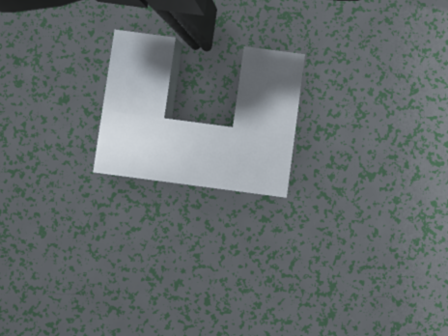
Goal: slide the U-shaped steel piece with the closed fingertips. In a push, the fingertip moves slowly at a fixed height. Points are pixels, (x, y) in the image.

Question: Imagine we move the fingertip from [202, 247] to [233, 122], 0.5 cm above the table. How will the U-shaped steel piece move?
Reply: It slides, and turns counterclockwise by about 30° (seen from above).
